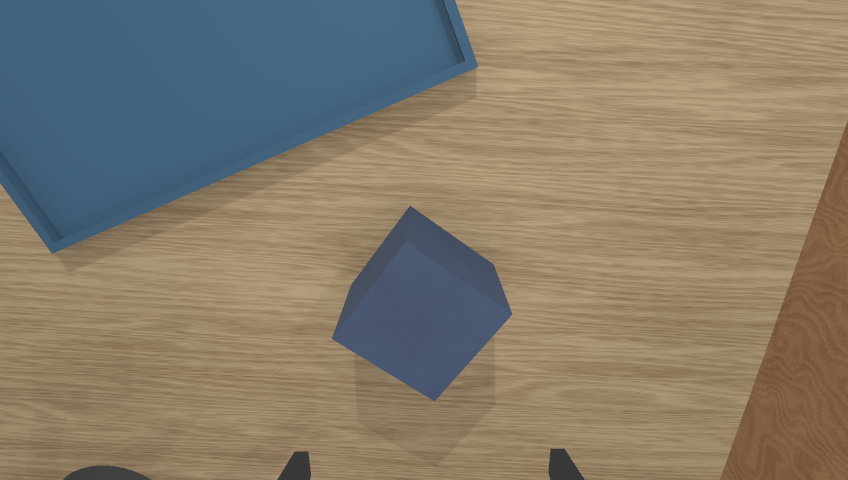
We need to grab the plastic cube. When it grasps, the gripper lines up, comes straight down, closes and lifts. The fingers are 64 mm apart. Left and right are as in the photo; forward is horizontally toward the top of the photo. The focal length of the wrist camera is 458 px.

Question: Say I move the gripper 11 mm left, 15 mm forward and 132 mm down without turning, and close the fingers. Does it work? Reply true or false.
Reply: false

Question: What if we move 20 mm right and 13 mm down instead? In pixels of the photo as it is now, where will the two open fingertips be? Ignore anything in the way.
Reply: (388, 428) and (607, 426)

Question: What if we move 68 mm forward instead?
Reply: (284, 220) and (577, 216)

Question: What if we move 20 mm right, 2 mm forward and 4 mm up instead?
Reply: (383, 469) and (633, 467)

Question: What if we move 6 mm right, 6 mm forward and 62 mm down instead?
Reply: (361, 326) and (525, 324)
